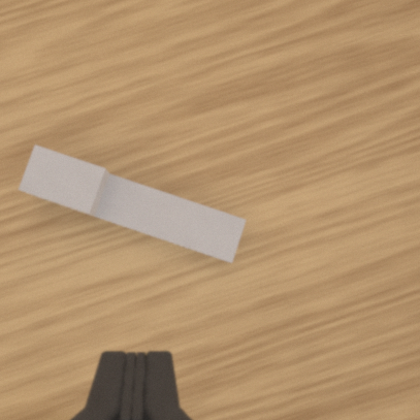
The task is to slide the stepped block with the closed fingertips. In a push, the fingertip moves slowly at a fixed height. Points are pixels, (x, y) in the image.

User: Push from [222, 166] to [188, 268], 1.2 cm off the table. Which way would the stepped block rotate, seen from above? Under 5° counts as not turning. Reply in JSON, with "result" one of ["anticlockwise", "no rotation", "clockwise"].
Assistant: {"result": "clockwise"}
